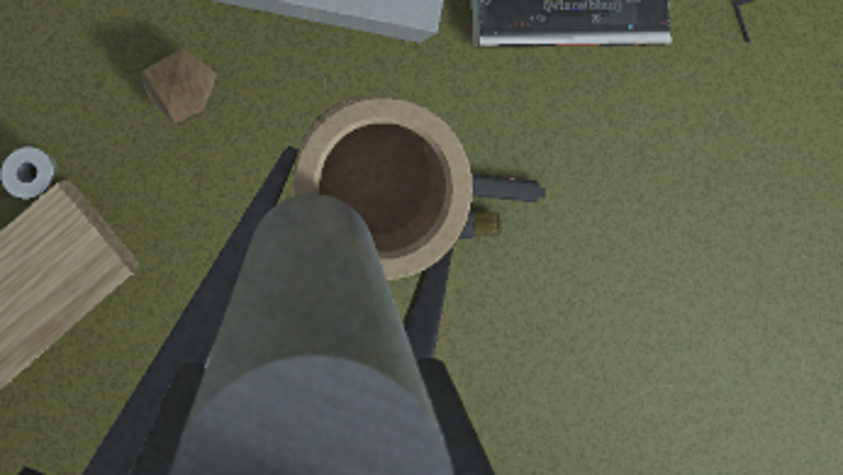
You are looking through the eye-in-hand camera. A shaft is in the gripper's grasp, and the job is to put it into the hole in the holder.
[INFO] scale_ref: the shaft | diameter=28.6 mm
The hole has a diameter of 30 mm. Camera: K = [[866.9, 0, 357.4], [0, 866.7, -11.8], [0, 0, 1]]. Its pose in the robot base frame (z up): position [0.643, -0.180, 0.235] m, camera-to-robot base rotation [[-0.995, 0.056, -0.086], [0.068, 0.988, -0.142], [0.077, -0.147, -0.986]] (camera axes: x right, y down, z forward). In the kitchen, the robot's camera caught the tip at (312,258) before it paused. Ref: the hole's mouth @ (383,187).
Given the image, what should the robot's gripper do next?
Move the shaft 17 mm right and 15 mm toward the top of the picture. Then guide it straight in.
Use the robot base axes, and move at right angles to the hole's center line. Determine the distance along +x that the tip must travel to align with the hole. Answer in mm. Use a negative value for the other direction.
-18
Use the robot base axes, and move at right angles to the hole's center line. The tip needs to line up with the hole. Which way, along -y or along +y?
-y
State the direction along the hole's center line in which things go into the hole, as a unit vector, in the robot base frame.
[-0.01, -0.03, -1.00]
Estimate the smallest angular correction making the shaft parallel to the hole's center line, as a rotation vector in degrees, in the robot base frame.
[1, -1, 0]
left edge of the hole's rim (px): (319,188)
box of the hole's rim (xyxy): [319, 122, 446, 253]
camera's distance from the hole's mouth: 20.8 cm
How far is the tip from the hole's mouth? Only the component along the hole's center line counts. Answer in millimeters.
Can't tell exactly when looking along the axis: probably 0 to 12 mm. A side view would help.
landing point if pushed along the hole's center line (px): (311,255)
